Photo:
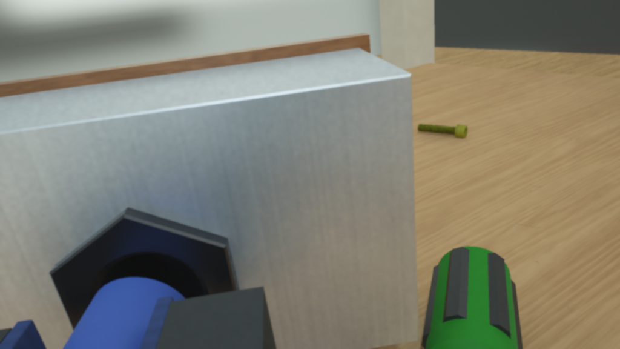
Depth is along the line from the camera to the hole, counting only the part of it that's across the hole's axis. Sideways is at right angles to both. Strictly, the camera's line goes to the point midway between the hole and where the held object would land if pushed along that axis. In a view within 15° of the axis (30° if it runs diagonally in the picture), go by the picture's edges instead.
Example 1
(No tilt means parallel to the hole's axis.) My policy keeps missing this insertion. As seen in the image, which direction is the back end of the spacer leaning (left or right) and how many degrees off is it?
Left, 3 degrees
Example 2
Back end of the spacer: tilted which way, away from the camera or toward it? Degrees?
Away from the camera, 7°
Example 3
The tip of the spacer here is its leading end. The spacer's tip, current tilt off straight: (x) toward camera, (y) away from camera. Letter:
x
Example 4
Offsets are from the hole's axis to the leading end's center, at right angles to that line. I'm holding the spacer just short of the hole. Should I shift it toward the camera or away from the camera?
I should shift it toward the camera.
